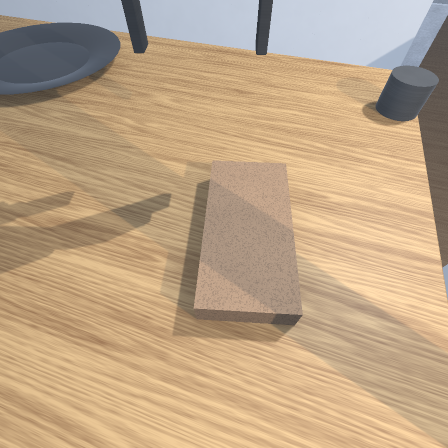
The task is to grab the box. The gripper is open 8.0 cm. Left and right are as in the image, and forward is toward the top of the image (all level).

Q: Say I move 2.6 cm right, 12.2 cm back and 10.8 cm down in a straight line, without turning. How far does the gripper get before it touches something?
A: About 14.7 cm
